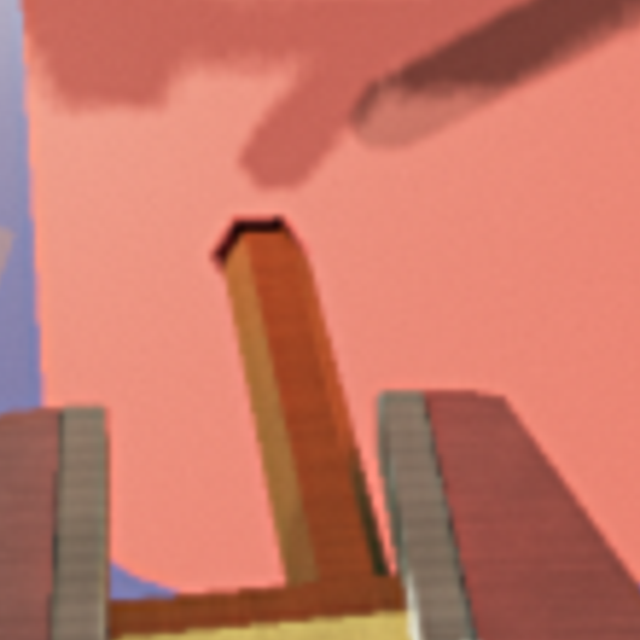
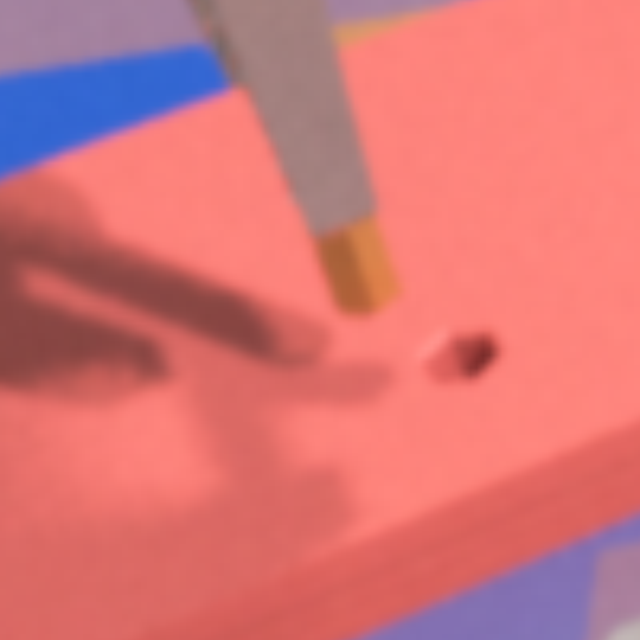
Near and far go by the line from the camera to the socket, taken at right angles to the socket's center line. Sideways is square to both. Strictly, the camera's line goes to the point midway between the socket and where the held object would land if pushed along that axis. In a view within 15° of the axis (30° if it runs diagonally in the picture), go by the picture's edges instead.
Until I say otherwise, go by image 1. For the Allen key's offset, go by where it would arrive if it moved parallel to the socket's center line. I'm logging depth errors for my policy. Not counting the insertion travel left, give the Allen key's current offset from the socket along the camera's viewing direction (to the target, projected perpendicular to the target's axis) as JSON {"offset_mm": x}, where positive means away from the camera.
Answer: {"offset_mm": -4.6}
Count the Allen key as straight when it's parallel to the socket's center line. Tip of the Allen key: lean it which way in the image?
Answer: Right
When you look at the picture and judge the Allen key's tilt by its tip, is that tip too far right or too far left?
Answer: The tip is too far left.
